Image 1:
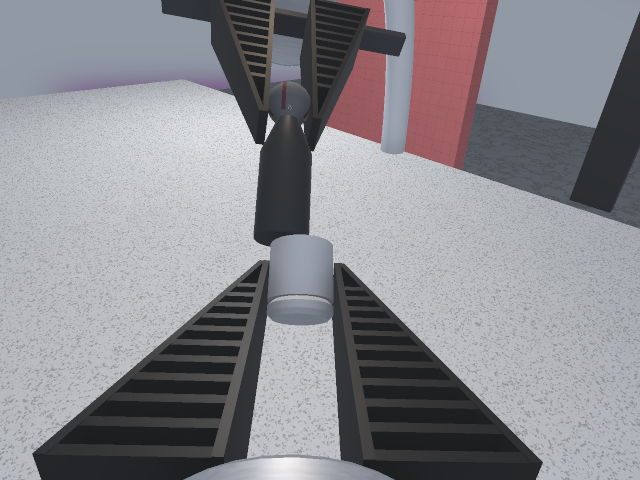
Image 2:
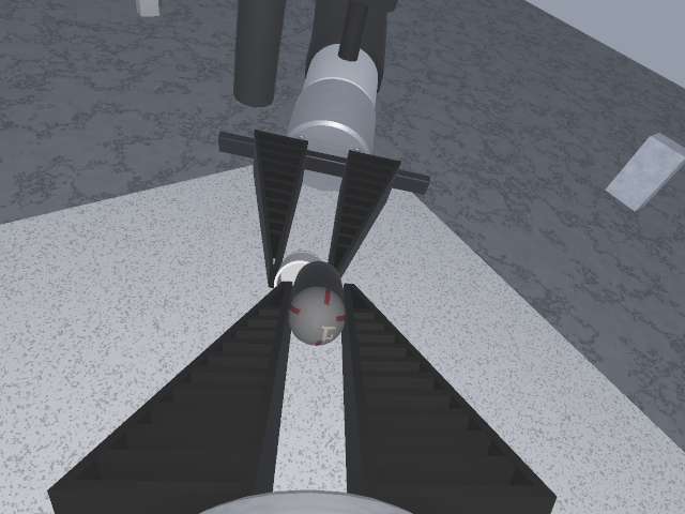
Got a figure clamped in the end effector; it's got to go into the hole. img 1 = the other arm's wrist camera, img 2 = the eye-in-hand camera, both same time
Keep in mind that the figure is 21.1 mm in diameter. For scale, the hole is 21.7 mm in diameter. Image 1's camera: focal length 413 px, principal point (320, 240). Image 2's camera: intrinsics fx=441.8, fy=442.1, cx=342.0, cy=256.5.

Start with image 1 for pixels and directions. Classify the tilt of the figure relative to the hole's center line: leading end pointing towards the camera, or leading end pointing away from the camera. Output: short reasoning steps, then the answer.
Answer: Leading end at (281, 240)
50 mm back along its center line: (287, 126)
If it were straight, that would be at (286, 132)
The difference has a component of 5.9 px towards the camera
At about 1.49 px/mm, that's 5.9 / 1.49 = 4.0 mm
Its rear end leans asin(4.0 / 50) = 5° that way, so its leading end points away from the camera
=> Away

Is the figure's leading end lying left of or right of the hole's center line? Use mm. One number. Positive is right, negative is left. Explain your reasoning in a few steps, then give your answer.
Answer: Leading end at (281, 240), hole at (301, 246)
Gap along the axis ≈ 1.1 mm
Pushed straight in, it lands at (281, 243)
Its miss has a component of 21.1 px left
Scale that way ≈ 2.62 px/mm
Offset = 21.1 / 2.62 = 8.1 mm
=> -8.1

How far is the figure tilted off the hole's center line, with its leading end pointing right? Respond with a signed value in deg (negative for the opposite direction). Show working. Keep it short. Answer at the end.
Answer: Leading end at (281, 240)
50 mm back along its center line: (287, 126)
If it were straight, that would be at (286, 132)
The difference has a component of 1.4 px right
At about 2.38 px/mm, that's 1.4 / 2.38 = 0.6 mm
Its rear end leans asin(0.6 / 50) = 1° that way, so its leading end points left
=> -1

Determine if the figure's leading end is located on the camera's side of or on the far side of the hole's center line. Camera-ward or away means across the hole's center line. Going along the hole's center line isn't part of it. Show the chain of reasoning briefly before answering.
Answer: Image 1: leading end at (281, 240), hole at (301, 246)
Image 2: leading end at (318, 283), hole at (300, 286)
Let g be the gap along the axis, d the offset away from image 1's camera, and s the offset to the right in image 1
s ≈ -8.0 mm
In image 1 it looks 2.2 mm out along the axis: 0.93 g - 0.37 d - 0.01 s = 2.2
In image 2 it looks -2.8 mm out along the axis: 0.26 g + 0.97 d + 0.02 s = -2.8
Solving: g = 1.1 mm, d = -3.0 mm
=> Camera's side
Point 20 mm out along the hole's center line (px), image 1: (303, 200)
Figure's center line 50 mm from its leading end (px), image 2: (317, 308)
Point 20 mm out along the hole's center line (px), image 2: (297, 298)
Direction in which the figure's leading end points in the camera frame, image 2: [-0.05, -0.11, 0.99]
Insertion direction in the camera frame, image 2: [-0.04, -0.19, 0.98]
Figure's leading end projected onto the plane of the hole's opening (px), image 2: (318, 282)
